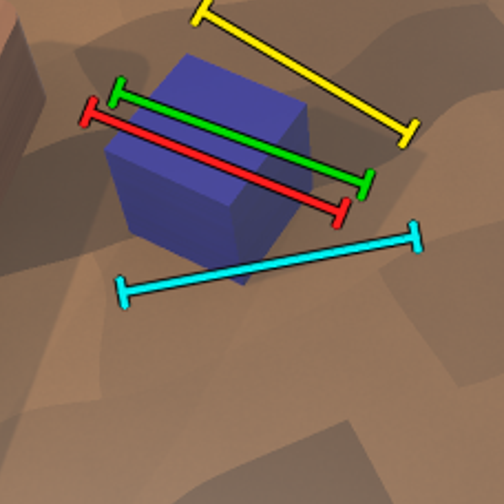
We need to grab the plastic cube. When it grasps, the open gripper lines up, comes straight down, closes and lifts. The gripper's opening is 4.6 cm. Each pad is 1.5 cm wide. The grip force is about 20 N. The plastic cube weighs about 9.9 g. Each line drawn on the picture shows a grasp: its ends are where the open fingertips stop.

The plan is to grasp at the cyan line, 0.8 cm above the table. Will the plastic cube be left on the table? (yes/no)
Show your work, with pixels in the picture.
Open fingertips: (122, 292) and (415, 236)
Way in: clear.
The fingers overlap it by 1.5 cm from their tips.
They only catch its edge, so the first finger pushes it aside.
Answer: yes
